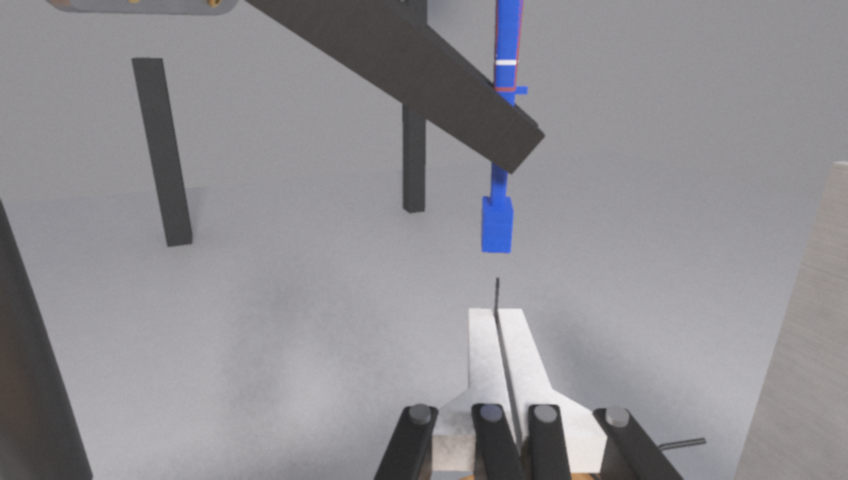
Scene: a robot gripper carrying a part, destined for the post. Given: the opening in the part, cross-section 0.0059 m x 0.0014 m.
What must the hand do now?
Swing the part's back end 3 degrees closer to the camera, pivoting on its leading end. Turn it 3 degrees clockwise, as seen from its back end. Shift the part 0.14 cm right. Then slide it straight on.
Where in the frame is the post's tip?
(497, 282)
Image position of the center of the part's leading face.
(495, 243)
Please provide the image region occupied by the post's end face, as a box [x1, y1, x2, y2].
[495, 277, 499, 288]
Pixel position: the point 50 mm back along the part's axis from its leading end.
(506, 44)
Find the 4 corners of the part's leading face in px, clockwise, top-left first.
(480, 234), (507, 235), (510, 253), (481, 253)
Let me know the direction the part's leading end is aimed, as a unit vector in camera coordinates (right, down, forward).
[0.01, 0.91, 0.41]
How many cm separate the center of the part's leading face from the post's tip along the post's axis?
1.23 cm
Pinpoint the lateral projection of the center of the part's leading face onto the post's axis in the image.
(500, 244)
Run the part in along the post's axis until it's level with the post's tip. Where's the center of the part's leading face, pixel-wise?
(492, 282)
